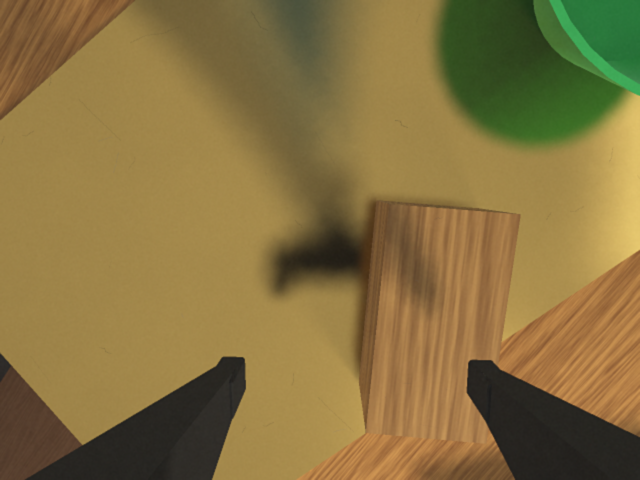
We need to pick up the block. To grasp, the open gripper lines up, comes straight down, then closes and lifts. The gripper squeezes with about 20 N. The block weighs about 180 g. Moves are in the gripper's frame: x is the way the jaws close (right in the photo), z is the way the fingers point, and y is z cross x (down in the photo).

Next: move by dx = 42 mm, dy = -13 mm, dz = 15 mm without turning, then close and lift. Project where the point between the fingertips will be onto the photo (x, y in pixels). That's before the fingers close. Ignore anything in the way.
[448, 331]

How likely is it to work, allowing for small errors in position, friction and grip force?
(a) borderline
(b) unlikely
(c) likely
b
